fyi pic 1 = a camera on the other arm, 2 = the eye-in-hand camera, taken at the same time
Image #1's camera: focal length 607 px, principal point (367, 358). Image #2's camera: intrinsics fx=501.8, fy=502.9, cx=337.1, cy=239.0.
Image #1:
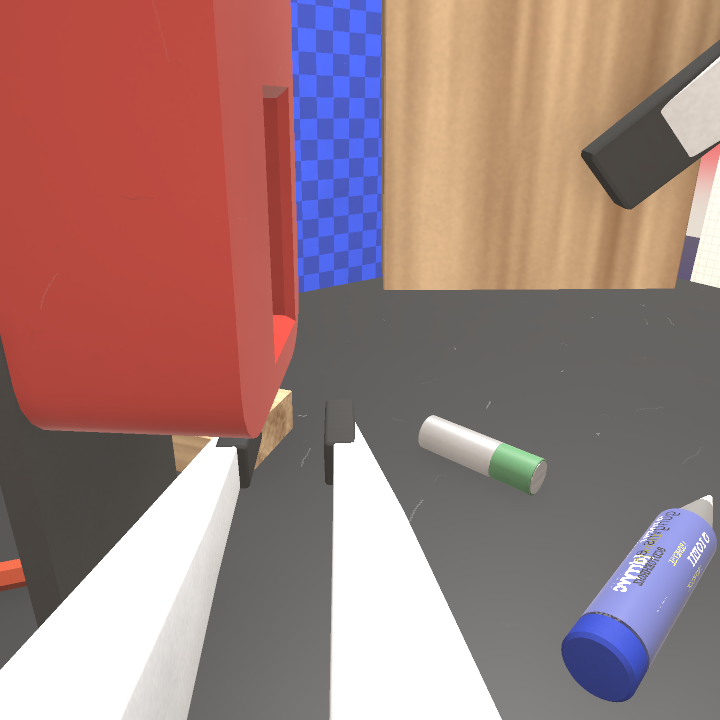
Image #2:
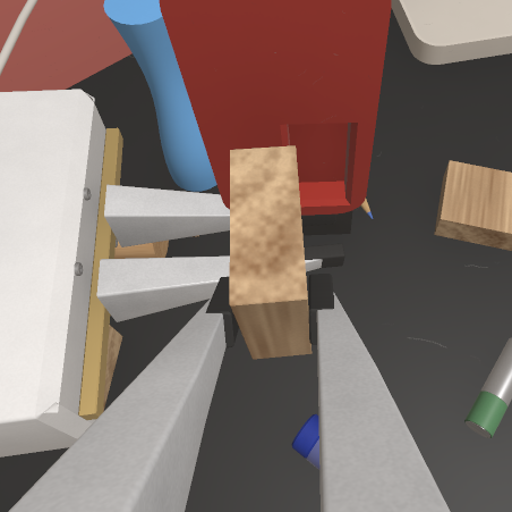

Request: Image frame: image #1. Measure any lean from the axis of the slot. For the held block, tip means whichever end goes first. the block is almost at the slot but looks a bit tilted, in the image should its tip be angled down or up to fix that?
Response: its tip should be angled up.
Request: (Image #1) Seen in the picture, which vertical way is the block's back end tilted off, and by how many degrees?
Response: Up, 2°
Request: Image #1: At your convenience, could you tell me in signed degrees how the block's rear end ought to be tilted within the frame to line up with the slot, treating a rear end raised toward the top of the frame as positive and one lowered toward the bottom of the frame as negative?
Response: -2°
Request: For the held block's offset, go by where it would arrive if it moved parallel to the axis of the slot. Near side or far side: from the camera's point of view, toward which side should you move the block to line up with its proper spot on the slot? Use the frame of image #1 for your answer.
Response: Far side
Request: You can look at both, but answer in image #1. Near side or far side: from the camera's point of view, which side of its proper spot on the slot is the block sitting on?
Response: Near side
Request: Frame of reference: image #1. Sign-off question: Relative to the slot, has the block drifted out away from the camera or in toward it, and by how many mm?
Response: In toward the camera, 18.3 mm
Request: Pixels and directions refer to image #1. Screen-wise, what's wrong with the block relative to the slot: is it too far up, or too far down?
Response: It's too far up on the screen.
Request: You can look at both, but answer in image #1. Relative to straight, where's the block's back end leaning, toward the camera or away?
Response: It's leaning away from the camera.
